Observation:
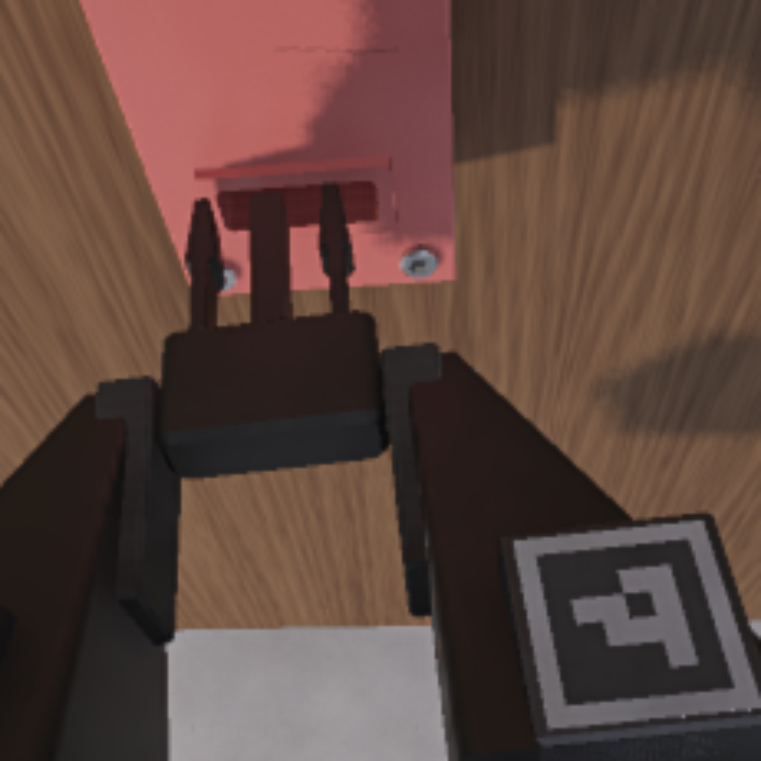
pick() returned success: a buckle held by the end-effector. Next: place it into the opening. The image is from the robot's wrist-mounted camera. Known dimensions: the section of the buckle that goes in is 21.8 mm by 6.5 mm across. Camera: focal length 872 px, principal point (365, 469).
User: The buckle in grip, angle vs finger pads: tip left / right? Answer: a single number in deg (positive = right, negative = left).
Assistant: 0

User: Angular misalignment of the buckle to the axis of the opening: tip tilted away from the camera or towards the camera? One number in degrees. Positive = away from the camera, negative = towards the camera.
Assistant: 1

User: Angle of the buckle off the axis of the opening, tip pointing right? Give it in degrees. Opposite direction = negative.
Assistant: -5

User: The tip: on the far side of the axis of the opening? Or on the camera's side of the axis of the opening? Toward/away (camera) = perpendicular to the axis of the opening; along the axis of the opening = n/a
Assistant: camera's side

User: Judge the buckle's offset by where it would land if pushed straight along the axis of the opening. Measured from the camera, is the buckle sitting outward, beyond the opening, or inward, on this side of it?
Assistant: Inward

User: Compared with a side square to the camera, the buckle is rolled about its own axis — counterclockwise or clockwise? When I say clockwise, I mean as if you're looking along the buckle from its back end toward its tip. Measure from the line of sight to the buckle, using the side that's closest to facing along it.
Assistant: counterclockwise

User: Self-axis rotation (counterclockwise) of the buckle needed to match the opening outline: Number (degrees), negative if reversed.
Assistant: 1
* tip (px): (269, 209)
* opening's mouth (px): (298, 207)
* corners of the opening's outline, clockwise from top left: (213, 192), (375, 180), (380, 221), (226, 232)
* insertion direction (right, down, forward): [0.01, -0.85, 0.53]
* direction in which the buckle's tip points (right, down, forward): [-0.08, -0.84, 0.53]
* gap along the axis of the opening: 3 mm
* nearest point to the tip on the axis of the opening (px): (297, 221)
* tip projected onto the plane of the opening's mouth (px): (271, 195)
